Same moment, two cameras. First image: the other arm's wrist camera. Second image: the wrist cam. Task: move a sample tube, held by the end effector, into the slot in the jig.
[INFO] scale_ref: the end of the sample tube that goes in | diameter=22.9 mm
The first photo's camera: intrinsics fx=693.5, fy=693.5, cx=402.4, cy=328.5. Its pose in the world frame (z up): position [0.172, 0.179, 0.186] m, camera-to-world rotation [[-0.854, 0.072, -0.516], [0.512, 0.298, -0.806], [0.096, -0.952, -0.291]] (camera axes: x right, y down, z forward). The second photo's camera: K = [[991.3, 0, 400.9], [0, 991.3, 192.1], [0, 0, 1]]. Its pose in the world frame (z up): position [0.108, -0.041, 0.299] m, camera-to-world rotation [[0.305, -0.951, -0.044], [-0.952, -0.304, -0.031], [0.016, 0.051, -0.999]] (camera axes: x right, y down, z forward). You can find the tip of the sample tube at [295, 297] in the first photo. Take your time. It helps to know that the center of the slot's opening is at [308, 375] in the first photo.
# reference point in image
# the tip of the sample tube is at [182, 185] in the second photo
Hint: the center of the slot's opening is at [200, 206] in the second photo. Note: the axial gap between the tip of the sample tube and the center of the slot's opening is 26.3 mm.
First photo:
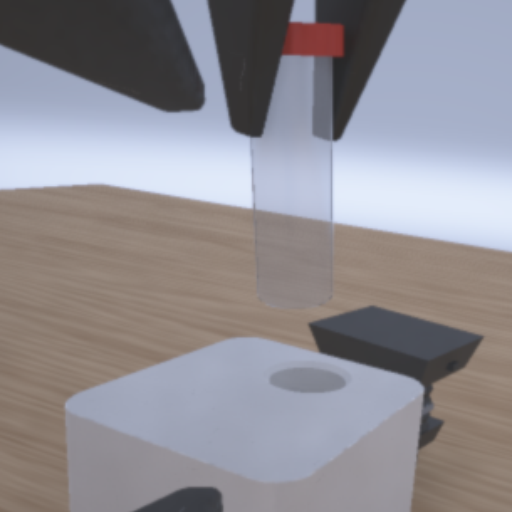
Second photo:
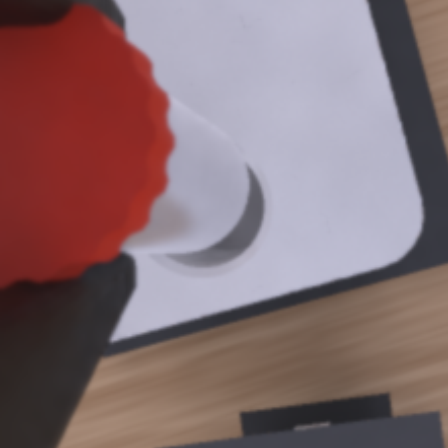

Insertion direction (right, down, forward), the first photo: [-0.10, 0.95, 0.29]
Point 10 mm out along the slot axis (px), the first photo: [309, 346]
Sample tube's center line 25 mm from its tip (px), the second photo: [144, 174]
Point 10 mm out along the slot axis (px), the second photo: [190, 210]
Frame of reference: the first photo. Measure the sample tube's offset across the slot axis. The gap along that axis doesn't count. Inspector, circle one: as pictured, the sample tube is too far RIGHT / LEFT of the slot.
Left
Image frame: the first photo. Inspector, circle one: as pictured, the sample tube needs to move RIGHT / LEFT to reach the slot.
Right
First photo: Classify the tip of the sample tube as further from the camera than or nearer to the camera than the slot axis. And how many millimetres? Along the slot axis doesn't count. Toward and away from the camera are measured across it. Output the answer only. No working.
2 mm nearer
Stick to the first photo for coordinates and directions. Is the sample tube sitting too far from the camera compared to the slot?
No
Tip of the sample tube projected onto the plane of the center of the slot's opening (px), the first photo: [291, 377]
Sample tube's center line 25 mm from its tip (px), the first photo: [293, 216]
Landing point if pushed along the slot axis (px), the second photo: [210, 179]
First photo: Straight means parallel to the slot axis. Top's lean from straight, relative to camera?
4.7° toward the camera.
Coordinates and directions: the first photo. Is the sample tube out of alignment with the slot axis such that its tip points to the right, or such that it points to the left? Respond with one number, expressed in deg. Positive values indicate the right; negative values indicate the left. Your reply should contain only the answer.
+4.1
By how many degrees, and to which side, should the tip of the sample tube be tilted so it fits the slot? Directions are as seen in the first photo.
4.1° to the left
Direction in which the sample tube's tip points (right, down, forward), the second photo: [0.00, 0.06, 1.00]
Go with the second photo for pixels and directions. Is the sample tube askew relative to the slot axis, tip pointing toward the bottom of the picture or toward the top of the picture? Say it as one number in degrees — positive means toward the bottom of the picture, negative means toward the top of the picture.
+6.2
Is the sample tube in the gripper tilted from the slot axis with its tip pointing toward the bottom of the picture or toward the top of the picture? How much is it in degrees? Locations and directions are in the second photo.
6.2° down
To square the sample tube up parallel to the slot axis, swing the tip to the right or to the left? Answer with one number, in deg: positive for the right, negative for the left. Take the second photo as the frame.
-0.8
